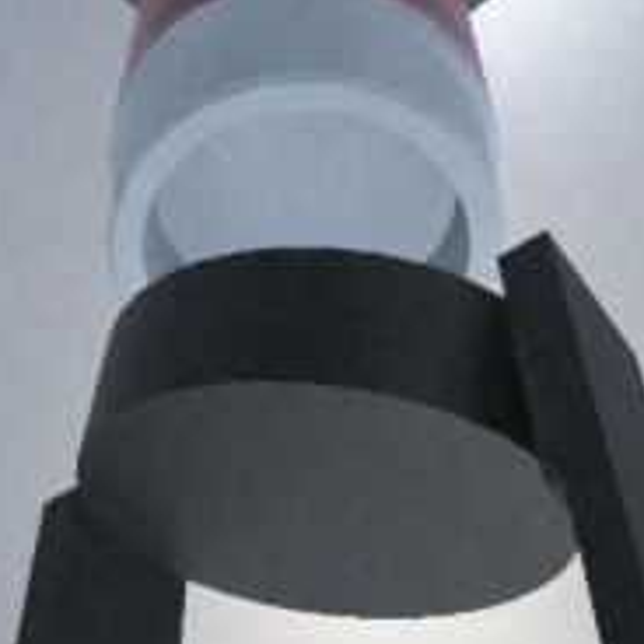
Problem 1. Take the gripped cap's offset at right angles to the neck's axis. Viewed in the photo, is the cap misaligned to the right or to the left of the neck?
Right
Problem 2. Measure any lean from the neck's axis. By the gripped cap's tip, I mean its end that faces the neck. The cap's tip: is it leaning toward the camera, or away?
toward
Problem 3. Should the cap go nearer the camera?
Yes
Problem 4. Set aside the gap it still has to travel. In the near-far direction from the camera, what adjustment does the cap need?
Move it nearer the camera.
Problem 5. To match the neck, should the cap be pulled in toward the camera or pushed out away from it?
Pulled in
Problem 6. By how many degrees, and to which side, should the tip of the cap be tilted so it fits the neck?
9° to the left
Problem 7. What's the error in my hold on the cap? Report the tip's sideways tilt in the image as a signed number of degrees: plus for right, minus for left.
9°
